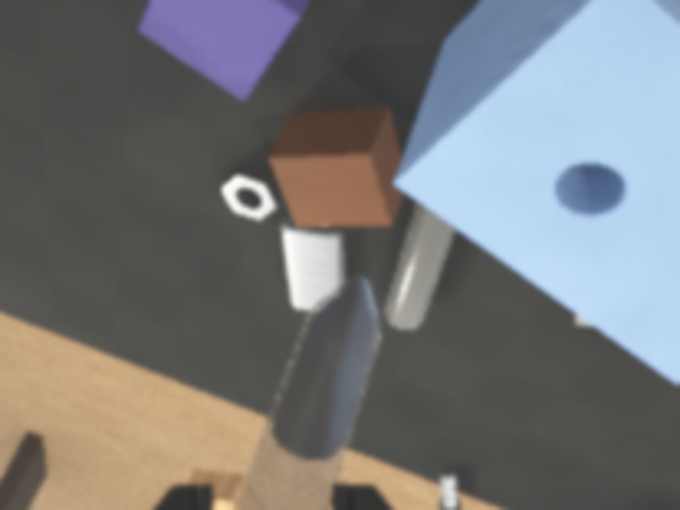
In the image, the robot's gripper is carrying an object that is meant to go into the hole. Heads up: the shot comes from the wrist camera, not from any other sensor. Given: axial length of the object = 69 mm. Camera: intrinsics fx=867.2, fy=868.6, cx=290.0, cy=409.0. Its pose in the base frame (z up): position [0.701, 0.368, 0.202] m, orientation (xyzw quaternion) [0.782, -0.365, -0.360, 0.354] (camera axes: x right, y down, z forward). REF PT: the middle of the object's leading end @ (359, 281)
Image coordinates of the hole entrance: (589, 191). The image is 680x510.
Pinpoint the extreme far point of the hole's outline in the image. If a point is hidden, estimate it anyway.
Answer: (579, 215)
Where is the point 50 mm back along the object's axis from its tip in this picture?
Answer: (287, 493)
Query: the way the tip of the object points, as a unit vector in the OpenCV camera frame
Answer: [0.27, -0.75, 0.60]
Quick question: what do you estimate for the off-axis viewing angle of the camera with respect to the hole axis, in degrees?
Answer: 43°
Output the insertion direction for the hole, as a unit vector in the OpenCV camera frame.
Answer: [0.30, -0.82, 0.49]
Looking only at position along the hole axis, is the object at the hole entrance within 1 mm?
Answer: no
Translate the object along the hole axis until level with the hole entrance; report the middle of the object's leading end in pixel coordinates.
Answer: (411, 135)
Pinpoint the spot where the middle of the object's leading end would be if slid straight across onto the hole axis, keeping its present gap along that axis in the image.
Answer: (559, 346)
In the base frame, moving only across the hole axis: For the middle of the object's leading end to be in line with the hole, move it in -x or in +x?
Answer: +x
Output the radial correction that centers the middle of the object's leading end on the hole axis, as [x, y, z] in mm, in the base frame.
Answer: [15.9, -36.3, 0.0]
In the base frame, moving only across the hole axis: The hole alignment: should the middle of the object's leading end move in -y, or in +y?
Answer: -y
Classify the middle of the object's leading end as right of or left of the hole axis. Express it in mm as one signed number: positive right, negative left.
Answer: -39
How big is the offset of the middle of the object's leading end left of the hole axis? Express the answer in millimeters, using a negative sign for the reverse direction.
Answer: +39
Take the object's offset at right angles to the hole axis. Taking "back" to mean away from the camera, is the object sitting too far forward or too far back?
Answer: too far forward
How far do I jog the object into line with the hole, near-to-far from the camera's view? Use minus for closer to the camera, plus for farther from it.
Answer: +4 mm
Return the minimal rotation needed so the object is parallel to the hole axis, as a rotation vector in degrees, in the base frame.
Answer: [2, -7, 0]
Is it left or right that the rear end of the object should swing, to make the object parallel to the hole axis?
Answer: left
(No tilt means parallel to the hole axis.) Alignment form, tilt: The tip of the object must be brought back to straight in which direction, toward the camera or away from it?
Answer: The tip must be brought back 7° toward the camera.
